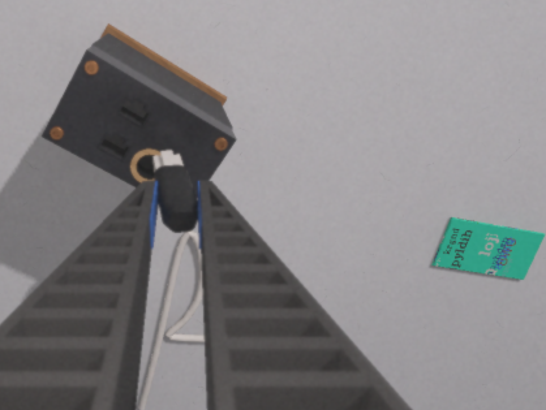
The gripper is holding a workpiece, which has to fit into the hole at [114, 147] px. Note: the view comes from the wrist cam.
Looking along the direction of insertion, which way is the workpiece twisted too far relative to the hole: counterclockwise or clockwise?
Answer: counterclockwise
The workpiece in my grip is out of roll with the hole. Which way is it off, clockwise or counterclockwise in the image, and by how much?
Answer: Counterclockwise, by 32°.
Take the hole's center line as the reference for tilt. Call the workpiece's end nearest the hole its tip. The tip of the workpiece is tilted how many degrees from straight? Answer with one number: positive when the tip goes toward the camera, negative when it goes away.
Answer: +6°
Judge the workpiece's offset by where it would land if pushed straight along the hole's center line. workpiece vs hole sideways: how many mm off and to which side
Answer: 24.4 mm, right
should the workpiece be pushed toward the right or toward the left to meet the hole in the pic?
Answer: toward the left
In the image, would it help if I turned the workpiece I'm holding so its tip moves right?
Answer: Yes
